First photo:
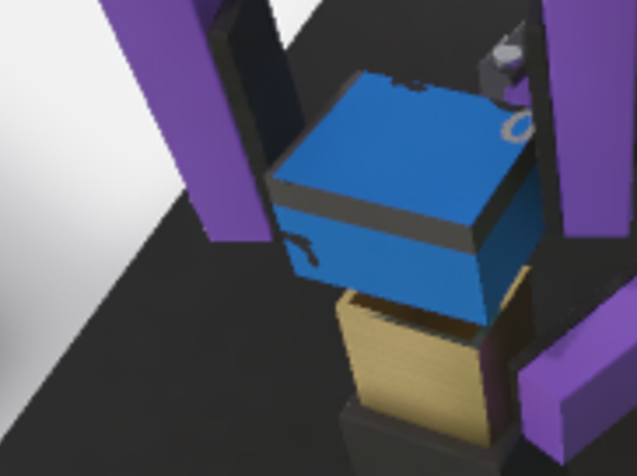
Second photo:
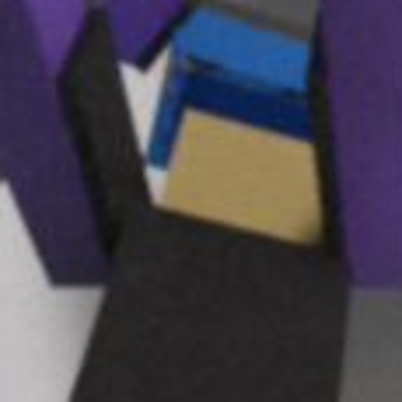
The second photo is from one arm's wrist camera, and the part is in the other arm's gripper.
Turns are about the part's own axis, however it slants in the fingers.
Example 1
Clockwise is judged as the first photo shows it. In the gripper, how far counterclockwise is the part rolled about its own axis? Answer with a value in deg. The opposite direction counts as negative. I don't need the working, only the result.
-20
